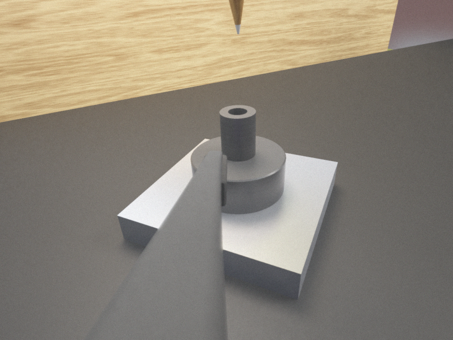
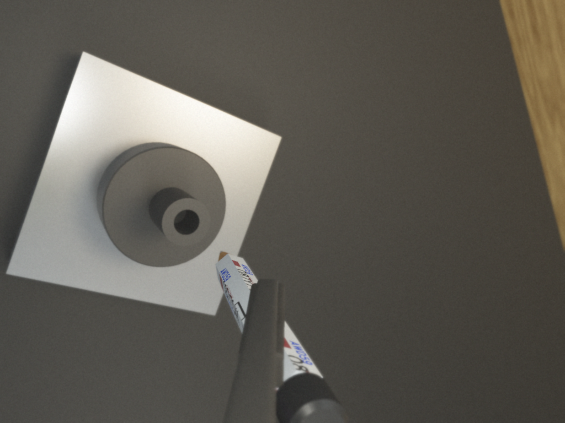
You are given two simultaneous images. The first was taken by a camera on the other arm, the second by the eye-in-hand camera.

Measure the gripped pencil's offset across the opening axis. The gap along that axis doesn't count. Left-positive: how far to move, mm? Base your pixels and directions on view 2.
1.1 mm

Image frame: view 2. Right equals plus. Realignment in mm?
-1.1 mm

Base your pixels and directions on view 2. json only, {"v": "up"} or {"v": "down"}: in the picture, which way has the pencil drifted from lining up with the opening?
{"v": "down"}

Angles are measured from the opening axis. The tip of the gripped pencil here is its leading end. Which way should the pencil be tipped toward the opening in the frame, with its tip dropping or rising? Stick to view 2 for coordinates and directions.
rising

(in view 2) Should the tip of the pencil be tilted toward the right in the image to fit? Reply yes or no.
no
